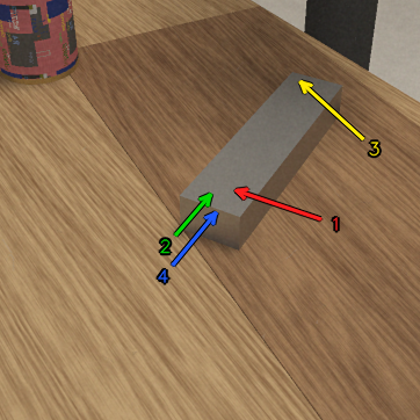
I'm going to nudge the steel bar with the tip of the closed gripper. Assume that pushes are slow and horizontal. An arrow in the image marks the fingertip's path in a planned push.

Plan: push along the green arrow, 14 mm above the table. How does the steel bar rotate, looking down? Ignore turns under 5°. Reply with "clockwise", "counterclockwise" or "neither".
neither
